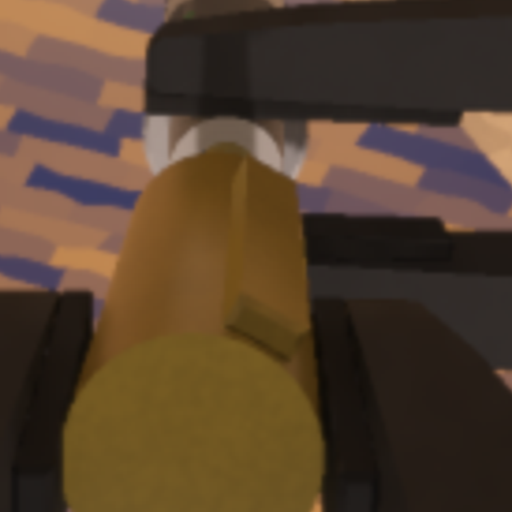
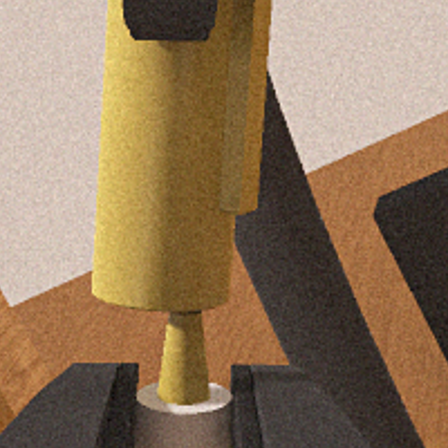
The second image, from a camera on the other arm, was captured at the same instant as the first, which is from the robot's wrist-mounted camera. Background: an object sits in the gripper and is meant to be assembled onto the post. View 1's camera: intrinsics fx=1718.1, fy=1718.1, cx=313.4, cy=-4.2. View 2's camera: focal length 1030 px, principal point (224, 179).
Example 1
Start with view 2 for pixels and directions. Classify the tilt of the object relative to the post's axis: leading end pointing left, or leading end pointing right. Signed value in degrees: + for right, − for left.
-3

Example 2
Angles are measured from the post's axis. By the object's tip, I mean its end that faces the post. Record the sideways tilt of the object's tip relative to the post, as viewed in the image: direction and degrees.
Left, 3°

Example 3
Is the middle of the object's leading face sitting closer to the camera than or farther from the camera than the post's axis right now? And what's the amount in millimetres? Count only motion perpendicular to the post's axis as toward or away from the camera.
1 mm farther

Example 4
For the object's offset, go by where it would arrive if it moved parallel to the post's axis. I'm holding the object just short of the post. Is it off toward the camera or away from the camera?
It's off away from the camera.

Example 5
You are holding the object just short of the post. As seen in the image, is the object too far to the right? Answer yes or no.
No
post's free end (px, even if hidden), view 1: (226, 201)
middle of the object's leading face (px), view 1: (216, 236)
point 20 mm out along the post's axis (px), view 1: (226, 269)
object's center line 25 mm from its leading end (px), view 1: (207, 317)
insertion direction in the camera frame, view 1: [-0.05, -0.16, 0.99]
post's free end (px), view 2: (185, 310)
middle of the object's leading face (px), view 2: (160, 295)
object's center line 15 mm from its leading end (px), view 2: (168, 167)
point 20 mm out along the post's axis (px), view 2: (188, 138)
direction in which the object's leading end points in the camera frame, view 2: [-0.07, 0.99, 0.11]
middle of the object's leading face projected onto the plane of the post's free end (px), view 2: (160, 308)
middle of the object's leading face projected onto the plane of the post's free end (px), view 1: (216, 231)
